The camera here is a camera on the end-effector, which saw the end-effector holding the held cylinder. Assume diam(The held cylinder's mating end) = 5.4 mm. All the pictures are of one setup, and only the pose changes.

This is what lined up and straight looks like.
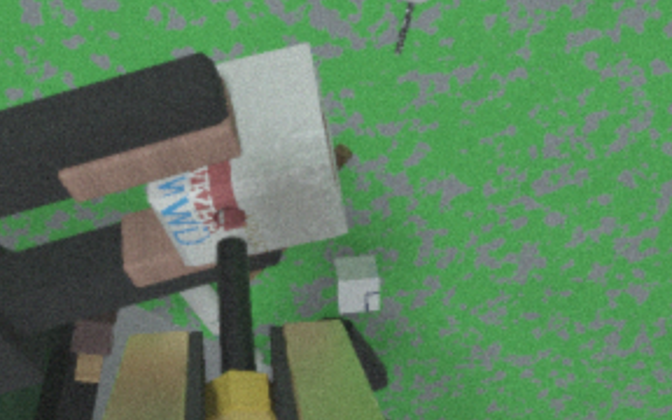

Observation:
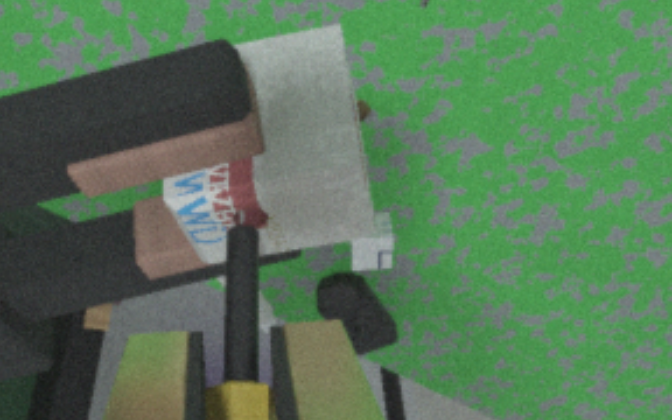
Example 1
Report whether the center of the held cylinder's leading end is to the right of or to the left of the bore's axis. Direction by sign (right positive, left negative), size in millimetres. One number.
-1.4

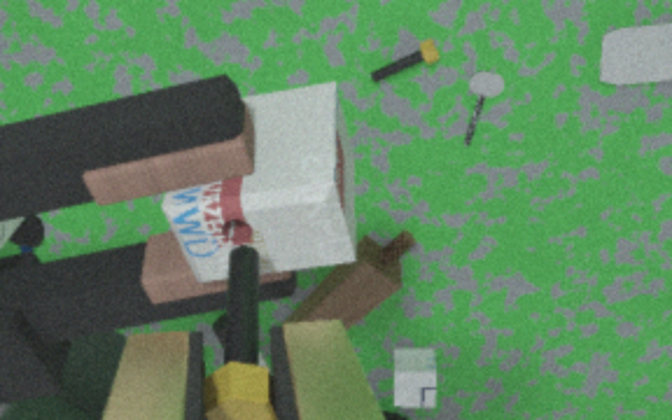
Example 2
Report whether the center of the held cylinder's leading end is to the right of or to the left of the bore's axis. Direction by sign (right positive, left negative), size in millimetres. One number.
+1.8

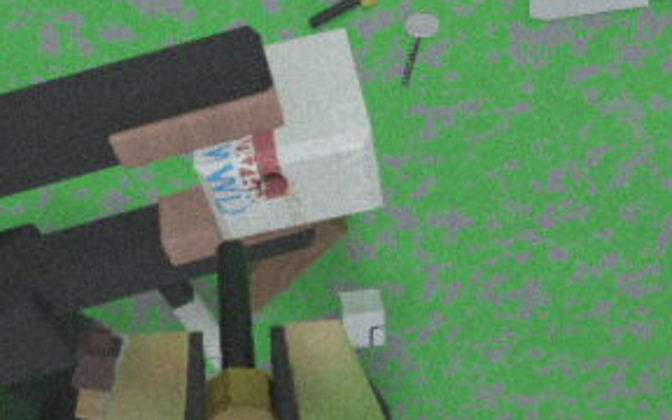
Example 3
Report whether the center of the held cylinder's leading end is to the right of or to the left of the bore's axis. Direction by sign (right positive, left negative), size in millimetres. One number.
-8.2

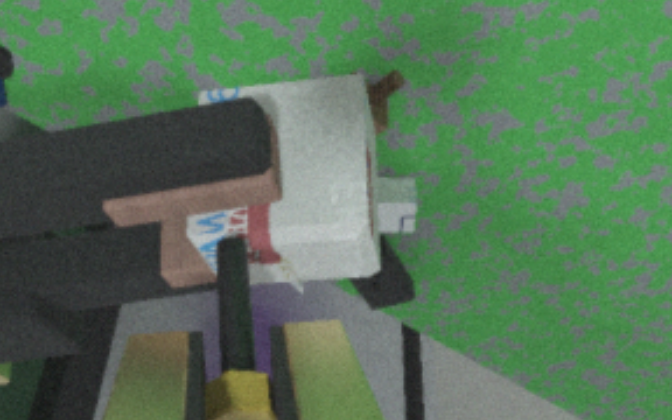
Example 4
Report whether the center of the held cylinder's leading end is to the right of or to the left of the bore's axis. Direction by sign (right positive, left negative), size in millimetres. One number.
-6.0

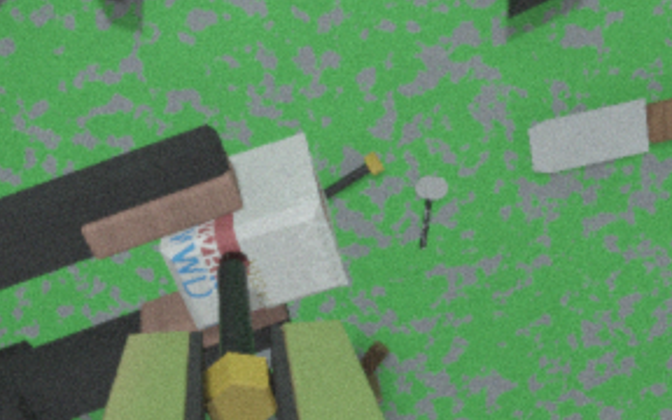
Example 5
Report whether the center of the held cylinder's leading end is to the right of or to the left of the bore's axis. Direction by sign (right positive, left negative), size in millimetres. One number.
-0.4

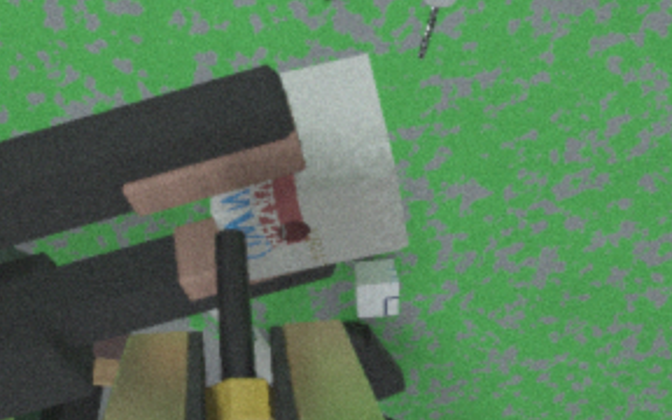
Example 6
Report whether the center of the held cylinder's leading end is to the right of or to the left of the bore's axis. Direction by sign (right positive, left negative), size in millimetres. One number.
-10.9

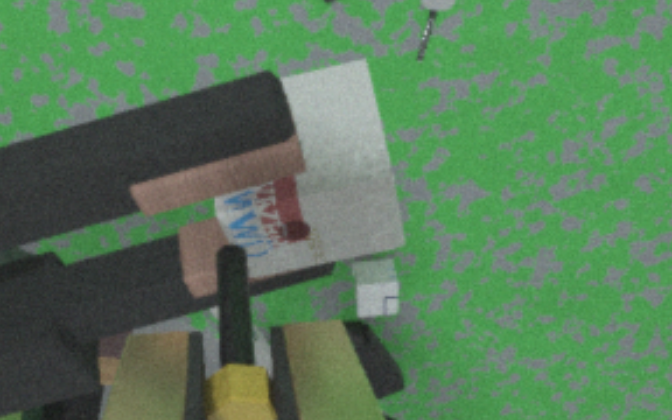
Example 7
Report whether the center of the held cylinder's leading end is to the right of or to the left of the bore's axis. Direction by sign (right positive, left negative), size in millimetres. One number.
-11.5
